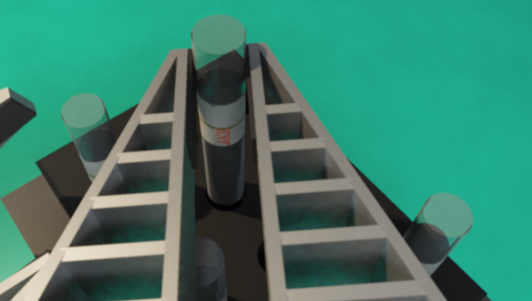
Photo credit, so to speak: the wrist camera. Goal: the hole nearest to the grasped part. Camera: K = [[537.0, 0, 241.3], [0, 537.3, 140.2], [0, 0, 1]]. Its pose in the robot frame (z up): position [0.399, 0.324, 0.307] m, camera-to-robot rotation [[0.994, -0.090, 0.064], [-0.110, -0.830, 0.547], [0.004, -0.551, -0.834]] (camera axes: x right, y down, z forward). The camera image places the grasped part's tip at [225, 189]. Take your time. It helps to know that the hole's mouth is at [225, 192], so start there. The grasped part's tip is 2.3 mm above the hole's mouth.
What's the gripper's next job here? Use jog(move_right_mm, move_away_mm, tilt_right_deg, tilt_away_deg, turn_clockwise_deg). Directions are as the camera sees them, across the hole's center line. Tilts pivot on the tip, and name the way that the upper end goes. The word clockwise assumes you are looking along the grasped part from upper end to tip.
jog(0.0, 0.2, 0, 0, 0)
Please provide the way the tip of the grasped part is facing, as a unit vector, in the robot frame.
[0.00, 0.00, -1.00]
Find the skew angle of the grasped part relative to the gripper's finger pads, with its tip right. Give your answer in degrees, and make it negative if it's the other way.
-3
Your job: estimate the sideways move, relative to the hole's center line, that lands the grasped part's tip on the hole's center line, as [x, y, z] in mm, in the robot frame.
[0.0, 0.2, 0.0]
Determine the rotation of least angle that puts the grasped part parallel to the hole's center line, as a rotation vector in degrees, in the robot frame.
[0, 0, 0]
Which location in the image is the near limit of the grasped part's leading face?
[226, 204]
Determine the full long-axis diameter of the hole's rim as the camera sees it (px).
41 px
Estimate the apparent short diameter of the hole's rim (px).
36 px
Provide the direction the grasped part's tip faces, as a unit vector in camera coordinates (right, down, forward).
[0.00, 0.55, 0.83]
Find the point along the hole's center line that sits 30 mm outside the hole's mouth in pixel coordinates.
[223, 140]
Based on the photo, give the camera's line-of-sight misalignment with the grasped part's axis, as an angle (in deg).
28 degrees
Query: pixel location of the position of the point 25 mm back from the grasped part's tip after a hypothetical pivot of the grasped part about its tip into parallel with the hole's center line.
[223, 146]
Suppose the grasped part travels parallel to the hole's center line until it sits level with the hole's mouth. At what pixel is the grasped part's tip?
[225, 193]
